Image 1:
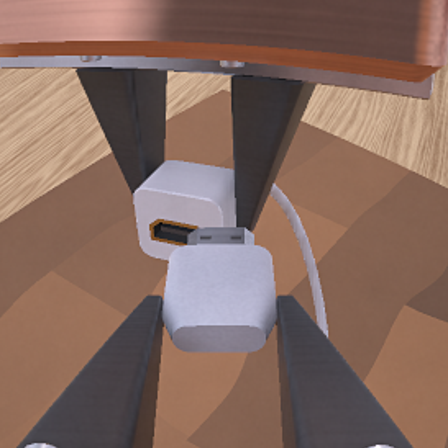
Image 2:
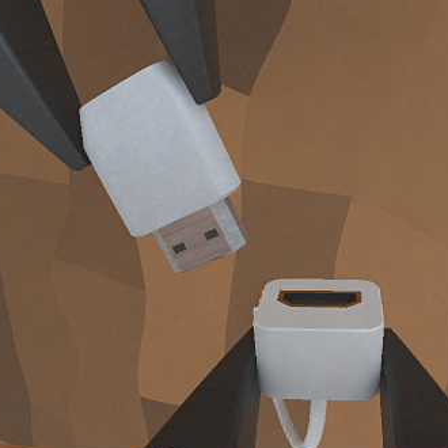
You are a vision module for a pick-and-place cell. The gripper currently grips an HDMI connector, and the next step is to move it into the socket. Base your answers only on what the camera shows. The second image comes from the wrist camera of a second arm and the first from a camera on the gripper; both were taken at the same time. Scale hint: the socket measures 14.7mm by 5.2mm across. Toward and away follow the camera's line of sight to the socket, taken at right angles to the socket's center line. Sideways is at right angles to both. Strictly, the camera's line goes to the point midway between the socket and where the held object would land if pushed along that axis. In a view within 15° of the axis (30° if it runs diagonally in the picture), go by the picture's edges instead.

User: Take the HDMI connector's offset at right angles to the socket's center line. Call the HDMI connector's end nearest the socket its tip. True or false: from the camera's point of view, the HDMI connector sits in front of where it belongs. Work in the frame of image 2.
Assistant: True

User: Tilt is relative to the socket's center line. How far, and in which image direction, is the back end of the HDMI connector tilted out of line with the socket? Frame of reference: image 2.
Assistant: 21° to the left

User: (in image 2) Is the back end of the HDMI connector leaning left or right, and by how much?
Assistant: Left, 21°

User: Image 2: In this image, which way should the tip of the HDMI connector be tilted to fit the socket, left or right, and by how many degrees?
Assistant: Left, 21 degrees

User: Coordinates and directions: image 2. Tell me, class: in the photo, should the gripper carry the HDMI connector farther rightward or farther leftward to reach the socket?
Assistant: It should carry it farther rightward.
